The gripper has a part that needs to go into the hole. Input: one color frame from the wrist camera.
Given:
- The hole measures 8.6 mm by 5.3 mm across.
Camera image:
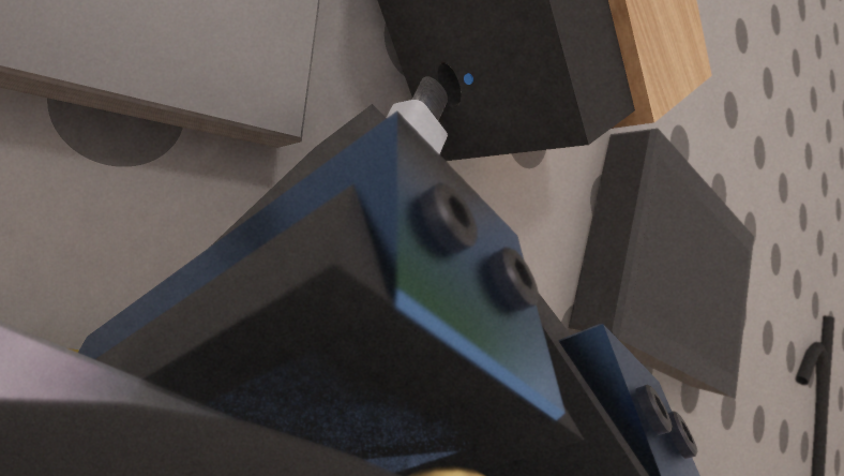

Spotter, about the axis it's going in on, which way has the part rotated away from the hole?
Clockwise
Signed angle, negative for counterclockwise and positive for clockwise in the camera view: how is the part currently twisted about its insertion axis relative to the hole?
6°
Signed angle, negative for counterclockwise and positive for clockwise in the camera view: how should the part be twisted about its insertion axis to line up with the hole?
-6°
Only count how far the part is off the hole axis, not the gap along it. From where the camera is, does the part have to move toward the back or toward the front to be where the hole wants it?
front
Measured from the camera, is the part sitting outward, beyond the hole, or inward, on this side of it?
Outward
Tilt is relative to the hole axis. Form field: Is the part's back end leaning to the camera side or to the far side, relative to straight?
The back end leans 4° to the camera side.
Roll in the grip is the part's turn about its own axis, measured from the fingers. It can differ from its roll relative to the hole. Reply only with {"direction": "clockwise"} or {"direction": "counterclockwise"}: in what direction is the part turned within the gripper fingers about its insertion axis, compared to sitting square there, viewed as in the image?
{"direction": "clockwise"}
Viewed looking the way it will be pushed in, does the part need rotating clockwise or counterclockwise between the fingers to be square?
counterclockwise
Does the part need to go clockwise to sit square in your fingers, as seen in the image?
No
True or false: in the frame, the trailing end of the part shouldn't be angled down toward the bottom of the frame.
True
